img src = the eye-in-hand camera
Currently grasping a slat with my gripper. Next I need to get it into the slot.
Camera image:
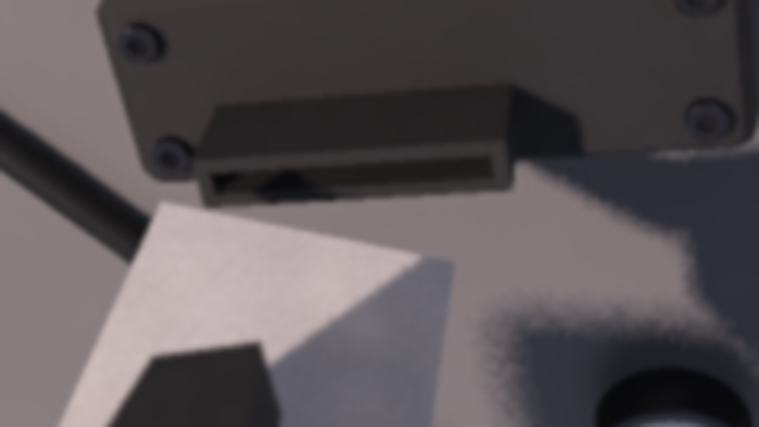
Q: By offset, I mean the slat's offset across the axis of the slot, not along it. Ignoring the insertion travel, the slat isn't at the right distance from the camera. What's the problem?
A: It's too far from the camera.
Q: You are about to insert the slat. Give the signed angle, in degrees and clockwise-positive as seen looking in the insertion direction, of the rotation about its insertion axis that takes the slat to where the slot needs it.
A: -18.2°
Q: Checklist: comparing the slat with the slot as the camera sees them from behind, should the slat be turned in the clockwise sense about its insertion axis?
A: No
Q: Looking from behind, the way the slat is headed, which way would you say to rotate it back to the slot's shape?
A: Counterclockwise.
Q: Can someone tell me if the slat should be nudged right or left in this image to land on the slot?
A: It should be nudged right.
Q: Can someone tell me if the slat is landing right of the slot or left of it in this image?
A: It's landing left of it.
